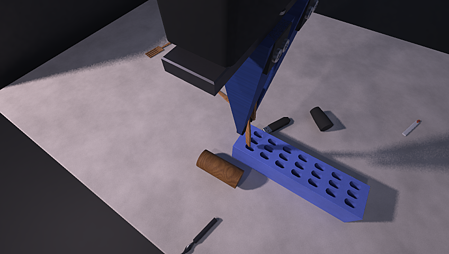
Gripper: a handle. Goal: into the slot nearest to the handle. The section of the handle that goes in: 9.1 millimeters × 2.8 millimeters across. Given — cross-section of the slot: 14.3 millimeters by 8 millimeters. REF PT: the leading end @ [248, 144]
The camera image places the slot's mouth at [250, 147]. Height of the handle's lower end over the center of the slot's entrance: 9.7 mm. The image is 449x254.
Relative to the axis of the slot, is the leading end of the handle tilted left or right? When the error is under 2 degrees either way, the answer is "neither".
Right
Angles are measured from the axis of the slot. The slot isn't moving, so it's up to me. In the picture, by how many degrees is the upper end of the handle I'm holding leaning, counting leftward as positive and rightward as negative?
4°
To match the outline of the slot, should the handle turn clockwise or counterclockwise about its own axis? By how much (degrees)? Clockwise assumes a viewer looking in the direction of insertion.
Unclear from this view: somewhere between 6 degrees clockwise and 34 degrees counterclockwise. A closer look or another angle would help.
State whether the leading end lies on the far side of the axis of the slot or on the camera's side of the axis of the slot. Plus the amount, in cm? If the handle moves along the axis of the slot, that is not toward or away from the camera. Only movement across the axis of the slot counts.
0.2 cm to the camera's side
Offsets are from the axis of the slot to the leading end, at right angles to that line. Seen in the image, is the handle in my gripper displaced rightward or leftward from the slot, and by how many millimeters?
Leftward, 3 mm
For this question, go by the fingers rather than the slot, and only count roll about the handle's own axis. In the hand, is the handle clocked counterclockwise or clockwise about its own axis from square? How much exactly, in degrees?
Unclear from this view: somewhere between 43 degrees clockwise and 2 degrees clockwise. I'd look again from closer, or from another side.
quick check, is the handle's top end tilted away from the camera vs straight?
no
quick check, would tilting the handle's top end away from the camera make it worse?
no
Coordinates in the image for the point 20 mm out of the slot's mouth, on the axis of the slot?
[251, 141]
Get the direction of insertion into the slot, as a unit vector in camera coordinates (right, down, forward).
[0.00, 0.51, 0.86]
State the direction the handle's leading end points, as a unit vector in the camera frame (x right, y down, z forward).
[0.12, 0.36, 0.92]
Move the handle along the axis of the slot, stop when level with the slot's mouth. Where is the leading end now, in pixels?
[247, 147]
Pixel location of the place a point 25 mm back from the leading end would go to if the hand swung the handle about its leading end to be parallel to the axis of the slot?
[250, 136]
